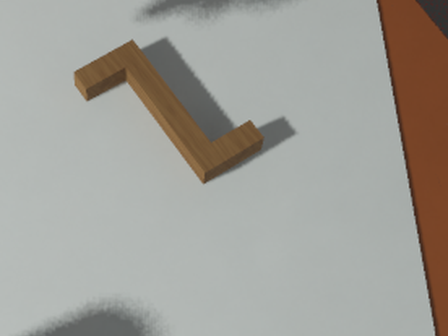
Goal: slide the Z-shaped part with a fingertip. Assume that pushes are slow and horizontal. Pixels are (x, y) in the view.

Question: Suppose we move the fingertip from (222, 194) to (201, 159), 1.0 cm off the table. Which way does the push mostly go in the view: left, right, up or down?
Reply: up

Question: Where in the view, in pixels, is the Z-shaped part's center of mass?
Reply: (167, 110)

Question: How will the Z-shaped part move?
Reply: It slides along with almost no turn.
